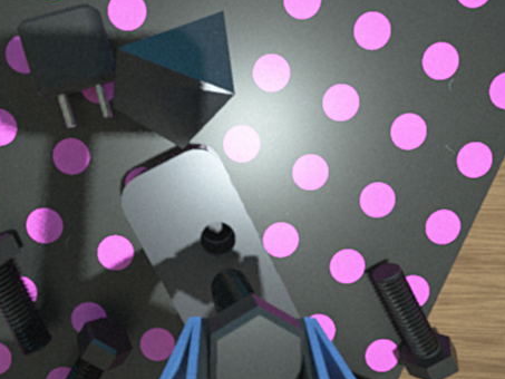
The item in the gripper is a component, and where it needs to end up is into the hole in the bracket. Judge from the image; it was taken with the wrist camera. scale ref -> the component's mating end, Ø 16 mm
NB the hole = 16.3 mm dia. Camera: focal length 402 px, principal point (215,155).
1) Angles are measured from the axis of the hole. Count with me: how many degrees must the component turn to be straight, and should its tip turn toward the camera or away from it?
5 degrees, toward the camera.

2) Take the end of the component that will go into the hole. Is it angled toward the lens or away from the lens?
Away from the lens

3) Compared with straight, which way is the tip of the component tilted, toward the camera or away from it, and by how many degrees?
Away from the camera, 5°

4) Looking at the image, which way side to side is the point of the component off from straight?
Left

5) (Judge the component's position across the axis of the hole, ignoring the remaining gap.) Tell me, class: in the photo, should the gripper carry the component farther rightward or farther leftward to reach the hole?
It should carry it farther leftward.

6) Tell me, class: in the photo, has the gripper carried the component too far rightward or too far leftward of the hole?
It has carried it too far rightward.

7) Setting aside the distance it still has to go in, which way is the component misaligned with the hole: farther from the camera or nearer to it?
Farther

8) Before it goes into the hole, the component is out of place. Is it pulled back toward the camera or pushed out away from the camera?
Pushed out

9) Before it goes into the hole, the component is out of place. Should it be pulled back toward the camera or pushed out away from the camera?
Pulled back
